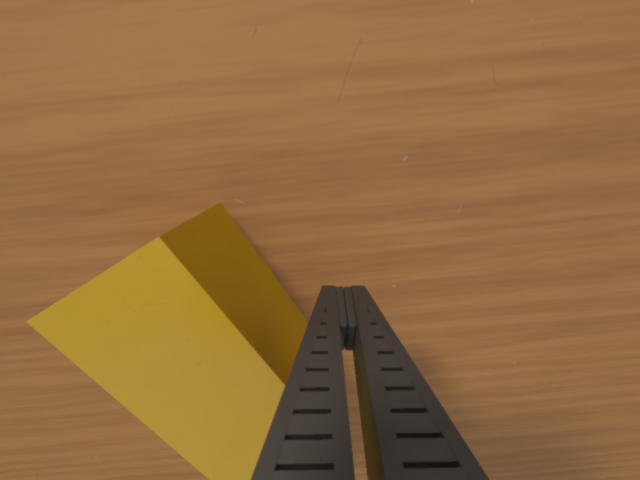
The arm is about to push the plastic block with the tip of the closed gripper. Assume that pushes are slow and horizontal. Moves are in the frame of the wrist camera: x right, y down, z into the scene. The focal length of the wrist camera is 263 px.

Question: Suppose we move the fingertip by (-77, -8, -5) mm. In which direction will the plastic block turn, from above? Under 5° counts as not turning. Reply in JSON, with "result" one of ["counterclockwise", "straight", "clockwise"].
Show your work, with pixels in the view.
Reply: The push goes from (341, 298) to (95, 275).
In the view, it goes mostly left.
The center of mass is at (225, 342). Projected to the push's height, it's at (210, 374).
The push's line passes above the center of mass.
Pushing left, above the center of mass, turns it counterclockwise.
Answer: {"result": "counterclockwise"}

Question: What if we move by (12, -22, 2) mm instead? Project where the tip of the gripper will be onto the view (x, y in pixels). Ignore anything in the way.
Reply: (377, 233)

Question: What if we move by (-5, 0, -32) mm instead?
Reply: (328, 330)

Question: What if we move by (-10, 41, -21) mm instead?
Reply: (308, 478)
